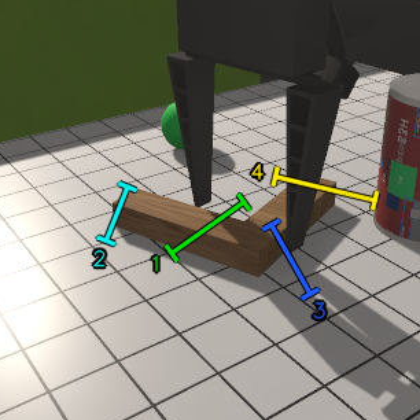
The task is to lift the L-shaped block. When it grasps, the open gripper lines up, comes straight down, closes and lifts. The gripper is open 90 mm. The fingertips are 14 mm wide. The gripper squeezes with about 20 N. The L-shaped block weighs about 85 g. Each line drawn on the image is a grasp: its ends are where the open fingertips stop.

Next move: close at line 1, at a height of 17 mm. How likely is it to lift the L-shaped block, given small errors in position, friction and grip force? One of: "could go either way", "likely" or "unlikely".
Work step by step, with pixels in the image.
Open fingertips: (171, 253) and (243, 202)
Way in: clear.
The fingers overlap it by 4 mm from their tips.
Width at the pads: 29 mm
Once gripped, the pads press on it head-on.
Weight: about 85 g
Center of mass: (236, 221), 27 mm horizontally from the middle of where it's gripped
The pads can hold that.
Answer: likely
